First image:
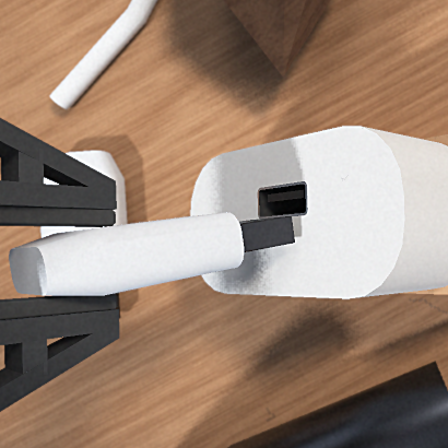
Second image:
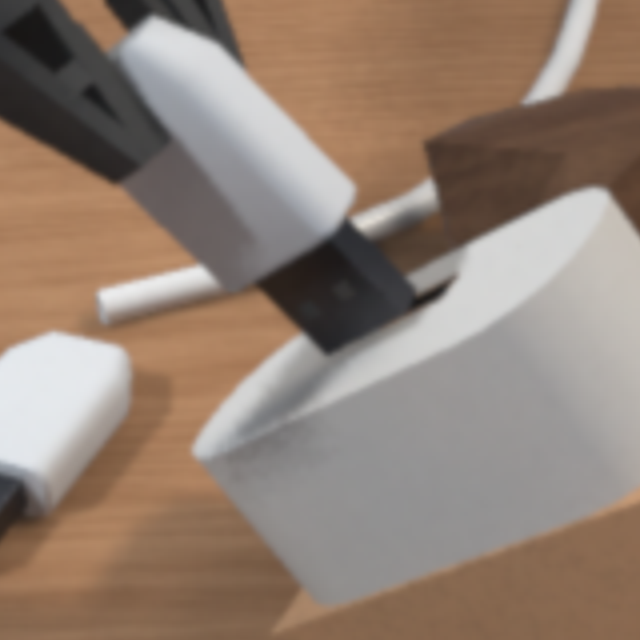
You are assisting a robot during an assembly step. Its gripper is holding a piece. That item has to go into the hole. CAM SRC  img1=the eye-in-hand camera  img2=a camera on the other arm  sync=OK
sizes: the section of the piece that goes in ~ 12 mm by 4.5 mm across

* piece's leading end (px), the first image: (271, 230)
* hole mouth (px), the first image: (281, 201)
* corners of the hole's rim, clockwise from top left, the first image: (259, 190), (305, 183), (306, 212), (259, 217)
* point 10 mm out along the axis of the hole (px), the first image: (233, 198)
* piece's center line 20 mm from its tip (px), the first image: (164, 248)
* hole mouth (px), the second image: (407, 308)
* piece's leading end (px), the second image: (371, 324)
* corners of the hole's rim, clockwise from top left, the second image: (375, 316), (458, 274), (440, 299), (356, 341)
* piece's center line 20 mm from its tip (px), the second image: (237, 187)
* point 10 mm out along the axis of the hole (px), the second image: (349, 233)
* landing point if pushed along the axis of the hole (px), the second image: (382, 337)
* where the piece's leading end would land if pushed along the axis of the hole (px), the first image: (279, 231)

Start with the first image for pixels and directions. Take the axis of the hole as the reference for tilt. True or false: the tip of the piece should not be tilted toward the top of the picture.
True

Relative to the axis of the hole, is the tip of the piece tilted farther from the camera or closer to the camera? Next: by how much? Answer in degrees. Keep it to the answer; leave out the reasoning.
0 deg

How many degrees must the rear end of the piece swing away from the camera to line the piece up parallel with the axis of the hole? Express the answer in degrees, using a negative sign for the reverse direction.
0

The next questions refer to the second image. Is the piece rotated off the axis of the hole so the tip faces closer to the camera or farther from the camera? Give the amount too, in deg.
5 deg farther

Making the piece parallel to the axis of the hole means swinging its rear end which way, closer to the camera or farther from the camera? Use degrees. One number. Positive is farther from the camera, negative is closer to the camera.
+5
